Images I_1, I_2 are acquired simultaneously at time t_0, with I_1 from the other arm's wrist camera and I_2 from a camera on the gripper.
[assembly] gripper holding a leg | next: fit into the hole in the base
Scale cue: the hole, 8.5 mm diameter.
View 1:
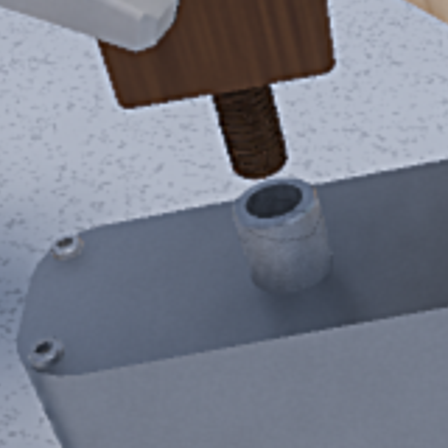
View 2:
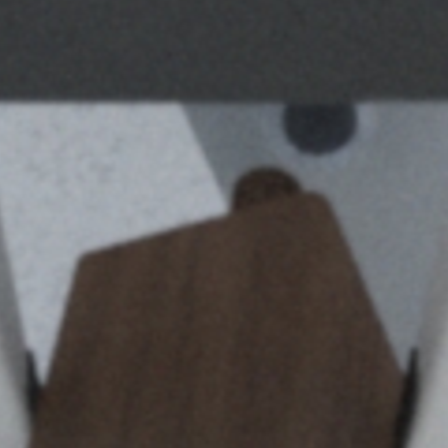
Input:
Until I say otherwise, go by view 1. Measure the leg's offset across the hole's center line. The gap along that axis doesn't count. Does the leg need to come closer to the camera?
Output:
No.
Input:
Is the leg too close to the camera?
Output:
Yes.
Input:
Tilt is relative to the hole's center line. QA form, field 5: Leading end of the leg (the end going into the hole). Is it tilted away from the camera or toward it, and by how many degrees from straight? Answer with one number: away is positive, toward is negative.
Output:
9°
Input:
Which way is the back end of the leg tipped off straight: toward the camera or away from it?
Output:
The back end is tipped toward the camera.
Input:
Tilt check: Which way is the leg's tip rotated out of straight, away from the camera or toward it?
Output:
The tip is rotated 9° away from the camera.
